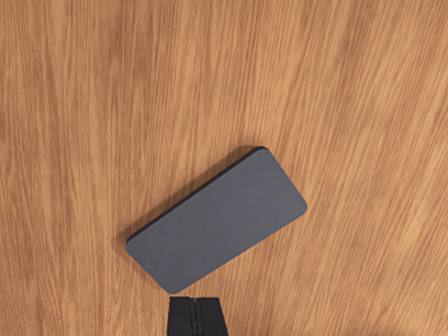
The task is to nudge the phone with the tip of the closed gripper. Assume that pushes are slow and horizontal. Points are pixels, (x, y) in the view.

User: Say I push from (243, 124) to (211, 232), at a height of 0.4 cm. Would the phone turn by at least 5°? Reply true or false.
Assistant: true
